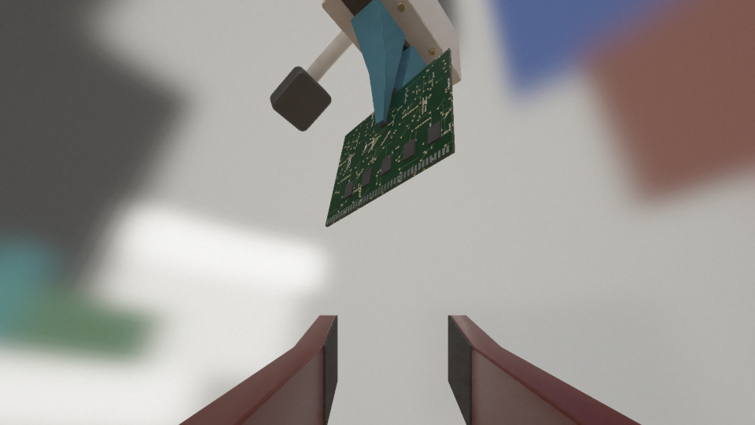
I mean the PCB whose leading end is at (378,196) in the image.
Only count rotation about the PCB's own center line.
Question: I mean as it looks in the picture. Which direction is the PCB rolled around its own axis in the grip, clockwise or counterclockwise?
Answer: counterclockwise
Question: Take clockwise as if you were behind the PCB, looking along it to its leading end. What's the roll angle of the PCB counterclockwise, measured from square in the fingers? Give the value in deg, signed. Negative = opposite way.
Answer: -8
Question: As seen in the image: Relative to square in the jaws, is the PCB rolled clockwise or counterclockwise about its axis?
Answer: counterclockwise
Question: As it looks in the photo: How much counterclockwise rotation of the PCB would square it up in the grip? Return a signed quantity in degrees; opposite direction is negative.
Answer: -8
